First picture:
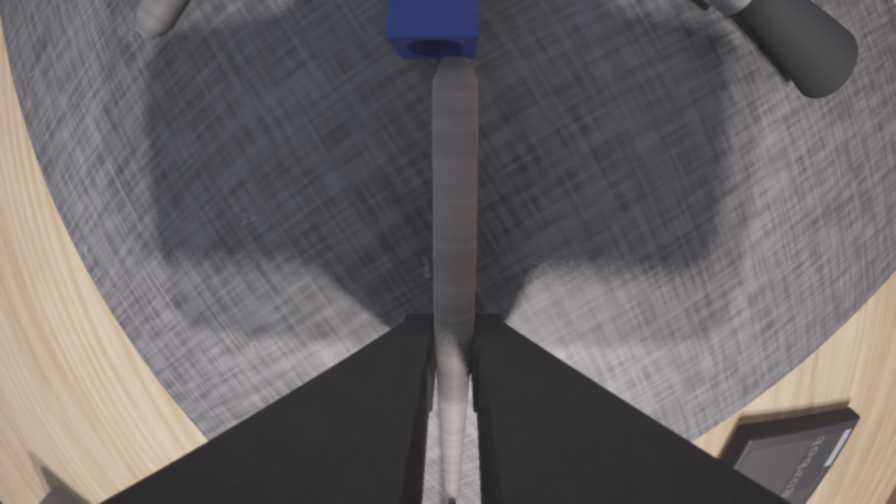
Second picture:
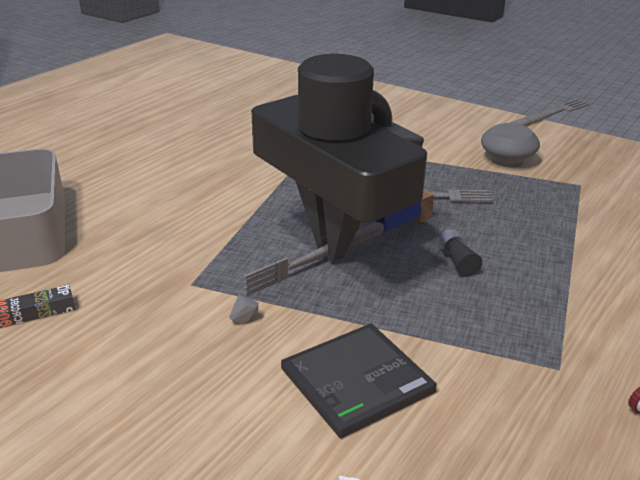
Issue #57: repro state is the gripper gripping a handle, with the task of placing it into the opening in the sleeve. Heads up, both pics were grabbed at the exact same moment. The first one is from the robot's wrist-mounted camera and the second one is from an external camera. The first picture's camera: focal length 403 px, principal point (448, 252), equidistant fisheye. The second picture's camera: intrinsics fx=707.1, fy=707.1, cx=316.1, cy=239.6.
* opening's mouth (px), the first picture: (435, 48)
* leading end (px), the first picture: (455, 60)
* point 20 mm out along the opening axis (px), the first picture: (435, 172)
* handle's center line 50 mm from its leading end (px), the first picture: (453, 335)
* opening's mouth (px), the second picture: (380, 220)
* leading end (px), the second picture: (382, 226)
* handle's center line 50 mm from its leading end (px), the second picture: (335, 246)
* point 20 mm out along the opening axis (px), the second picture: (362, 227)
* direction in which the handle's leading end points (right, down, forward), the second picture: [0.79, -0.33, 0.52]
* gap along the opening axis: 1 mm
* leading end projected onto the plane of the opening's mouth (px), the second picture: (383, 226)
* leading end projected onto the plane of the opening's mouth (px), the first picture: (455, 54)

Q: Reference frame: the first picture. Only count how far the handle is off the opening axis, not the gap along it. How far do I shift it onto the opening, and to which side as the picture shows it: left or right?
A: 3 mm to the left

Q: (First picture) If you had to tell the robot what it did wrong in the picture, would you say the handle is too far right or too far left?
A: I'd say it's too far right.

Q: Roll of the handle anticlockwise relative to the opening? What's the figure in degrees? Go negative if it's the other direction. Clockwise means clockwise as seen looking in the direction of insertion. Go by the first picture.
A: -3.1

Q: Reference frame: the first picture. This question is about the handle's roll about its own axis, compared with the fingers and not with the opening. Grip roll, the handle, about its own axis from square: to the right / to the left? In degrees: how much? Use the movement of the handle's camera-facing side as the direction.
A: right, 2.1°

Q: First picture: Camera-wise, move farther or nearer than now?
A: Nearer

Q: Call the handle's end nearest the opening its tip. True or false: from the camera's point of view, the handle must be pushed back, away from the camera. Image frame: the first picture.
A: False
